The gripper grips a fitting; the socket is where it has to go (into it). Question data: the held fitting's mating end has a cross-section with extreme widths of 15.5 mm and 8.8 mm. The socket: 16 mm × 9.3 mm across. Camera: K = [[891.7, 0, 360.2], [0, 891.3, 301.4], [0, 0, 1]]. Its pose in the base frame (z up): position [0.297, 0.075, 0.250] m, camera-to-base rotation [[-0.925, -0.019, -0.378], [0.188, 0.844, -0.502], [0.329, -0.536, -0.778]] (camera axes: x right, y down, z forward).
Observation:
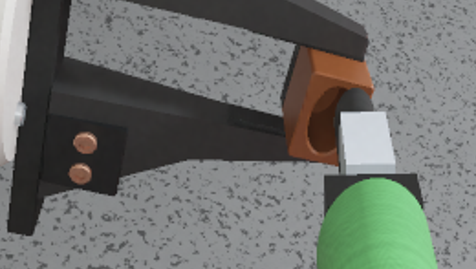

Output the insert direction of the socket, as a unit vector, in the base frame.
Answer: [-0.16, -0.93, -0.32]
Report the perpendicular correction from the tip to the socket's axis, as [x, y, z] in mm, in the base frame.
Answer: [4.3, 0.2, -2.9]
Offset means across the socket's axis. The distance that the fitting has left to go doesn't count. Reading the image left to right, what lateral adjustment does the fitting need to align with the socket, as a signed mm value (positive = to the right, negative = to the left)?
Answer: -5.2 mm
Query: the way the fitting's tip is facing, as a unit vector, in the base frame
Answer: [-0.22, -0.93, -0.30]
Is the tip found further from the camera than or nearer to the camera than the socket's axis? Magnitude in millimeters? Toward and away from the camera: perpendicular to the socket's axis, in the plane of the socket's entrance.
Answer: 0.6 mm nearer
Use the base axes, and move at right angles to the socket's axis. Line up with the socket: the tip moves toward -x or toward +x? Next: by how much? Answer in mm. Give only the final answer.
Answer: 4.3 mm +x
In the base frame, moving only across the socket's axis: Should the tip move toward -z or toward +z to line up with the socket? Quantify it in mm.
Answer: 2.9 mm -z
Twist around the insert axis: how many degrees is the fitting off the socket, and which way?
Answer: 17.1°, counterclockwise
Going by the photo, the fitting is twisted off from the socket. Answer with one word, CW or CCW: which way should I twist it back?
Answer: CW
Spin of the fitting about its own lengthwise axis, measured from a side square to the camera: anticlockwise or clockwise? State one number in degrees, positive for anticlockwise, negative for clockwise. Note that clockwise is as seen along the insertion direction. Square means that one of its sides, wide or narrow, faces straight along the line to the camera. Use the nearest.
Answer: -8.2
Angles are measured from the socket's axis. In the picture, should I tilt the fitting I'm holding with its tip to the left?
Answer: Yes
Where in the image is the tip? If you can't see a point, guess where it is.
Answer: (354, 119)
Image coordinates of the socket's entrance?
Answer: (330, 122)
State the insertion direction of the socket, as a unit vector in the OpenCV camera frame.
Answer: [-0.13, -0.62, 0.78]
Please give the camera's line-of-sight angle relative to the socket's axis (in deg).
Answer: 27.5
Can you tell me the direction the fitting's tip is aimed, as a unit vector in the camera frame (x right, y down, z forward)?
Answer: [-0.07, -0.62, 0.78]
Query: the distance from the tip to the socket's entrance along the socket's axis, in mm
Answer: 2.7
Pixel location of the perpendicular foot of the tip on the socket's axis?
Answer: (331, 128)
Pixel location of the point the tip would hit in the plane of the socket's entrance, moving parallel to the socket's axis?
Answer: (353, 114)
